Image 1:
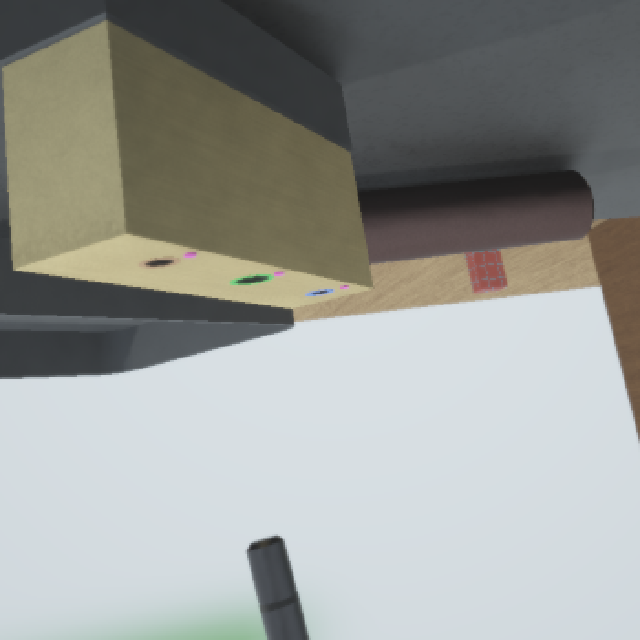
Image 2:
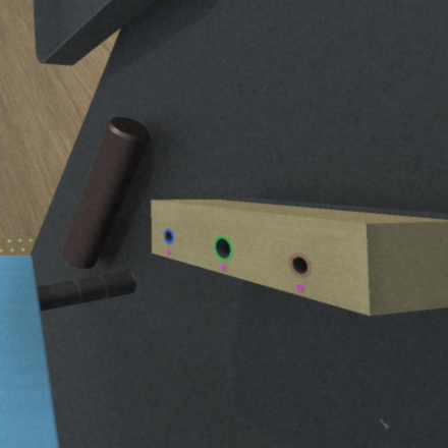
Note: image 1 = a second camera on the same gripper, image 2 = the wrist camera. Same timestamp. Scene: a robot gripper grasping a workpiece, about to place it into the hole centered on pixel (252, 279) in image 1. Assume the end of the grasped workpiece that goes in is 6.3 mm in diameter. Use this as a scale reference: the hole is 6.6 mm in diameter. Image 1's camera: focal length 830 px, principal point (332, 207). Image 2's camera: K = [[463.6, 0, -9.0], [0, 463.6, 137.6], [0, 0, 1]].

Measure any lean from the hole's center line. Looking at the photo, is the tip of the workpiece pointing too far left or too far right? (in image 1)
It's pointing too far left.
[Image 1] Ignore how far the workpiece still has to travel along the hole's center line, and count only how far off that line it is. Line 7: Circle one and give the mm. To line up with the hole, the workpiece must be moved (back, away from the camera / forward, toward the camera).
Back, away from the camera, 15.3 mm
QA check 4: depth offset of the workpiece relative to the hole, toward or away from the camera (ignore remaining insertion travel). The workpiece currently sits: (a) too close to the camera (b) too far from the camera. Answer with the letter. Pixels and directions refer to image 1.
a
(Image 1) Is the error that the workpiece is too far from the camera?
No
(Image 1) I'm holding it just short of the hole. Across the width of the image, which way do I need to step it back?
To the right.
